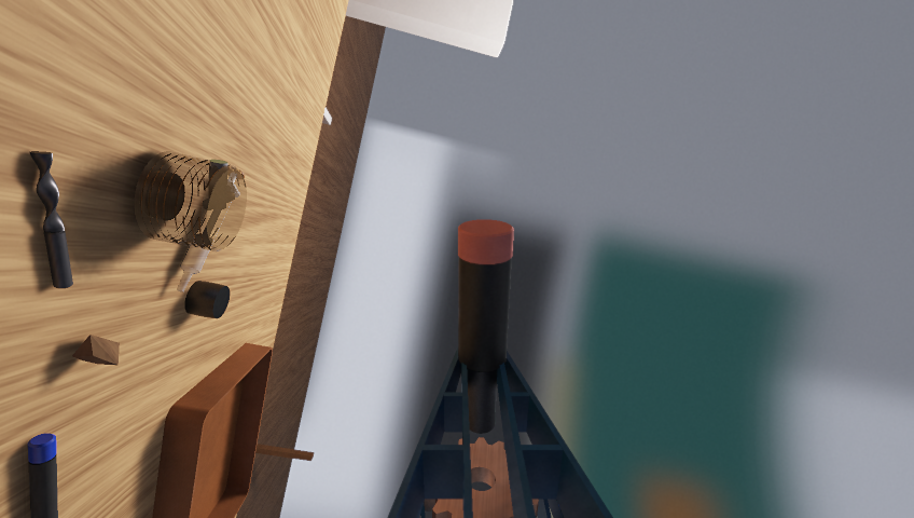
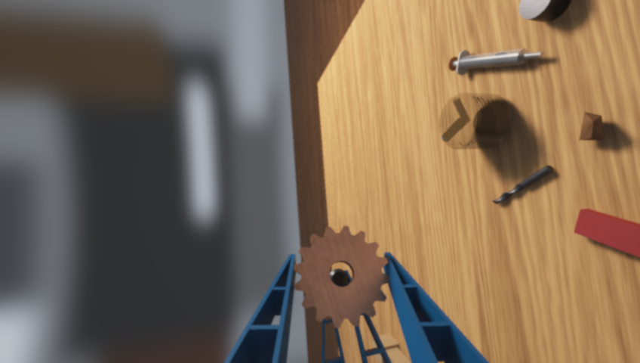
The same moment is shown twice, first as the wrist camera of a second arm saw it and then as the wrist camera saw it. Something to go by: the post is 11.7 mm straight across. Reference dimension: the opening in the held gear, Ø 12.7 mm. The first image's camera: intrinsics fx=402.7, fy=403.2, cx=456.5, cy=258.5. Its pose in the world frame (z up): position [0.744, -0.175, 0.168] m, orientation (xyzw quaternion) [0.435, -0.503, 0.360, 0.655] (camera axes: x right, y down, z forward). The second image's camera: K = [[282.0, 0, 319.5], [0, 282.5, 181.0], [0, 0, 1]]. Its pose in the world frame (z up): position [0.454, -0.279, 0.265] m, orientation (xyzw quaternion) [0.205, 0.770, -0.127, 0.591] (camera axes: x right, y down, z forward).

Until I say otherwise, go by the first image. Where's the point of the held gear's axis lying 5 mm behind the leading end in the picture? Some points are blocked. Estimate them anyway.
[480, 488]
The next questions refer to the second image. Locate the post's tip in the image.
[338, 277]
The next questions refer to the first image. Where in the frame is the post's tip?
[480, 426]
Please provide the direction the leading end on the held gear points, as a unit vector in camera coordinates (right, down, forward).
[0.03, -0.96, -0.28]
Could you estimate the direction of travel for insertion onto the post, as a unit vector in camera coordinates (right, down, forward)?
[0.00, -0.93, -0.36]
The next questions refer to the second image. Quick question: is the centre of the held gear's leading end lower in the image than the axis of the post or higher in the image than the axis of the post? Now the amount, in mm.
lower, 1.8 mm
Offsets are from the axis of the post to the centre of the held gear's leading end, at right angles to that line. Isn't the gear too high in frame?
No
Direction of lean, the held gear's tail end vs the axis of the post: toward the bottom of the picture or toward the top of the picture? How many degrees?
down, 5°
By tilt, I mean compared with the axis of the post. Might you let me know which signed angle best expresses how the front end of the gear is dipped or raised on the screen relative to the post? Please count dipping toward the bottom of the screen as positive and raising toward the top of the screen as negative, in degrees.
-5°
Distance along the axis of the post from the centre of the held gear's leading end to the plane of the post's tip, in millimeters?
26.6 mm
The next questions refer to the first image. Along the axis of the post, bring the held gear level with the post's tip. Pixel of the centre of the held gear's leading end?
[482, 429]
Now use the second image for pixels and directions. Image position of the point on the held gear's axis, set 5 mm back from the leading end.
[341, 273]
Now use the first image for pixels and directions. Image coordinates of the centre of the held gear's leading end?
[480, 478]
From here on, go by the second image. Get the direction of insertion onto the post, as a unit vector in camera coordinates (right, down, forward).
[0.01, 0.44, 0.90]
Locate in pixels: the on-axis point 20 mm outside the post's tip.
[340, 272]
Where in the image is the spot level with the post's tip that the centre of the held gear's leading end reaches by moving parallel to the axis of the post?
[338, 280]
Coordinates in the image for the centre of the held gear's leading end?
[340, 274]
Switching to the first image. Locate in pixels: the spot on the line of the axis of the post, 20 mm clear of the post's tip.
[479, 463]
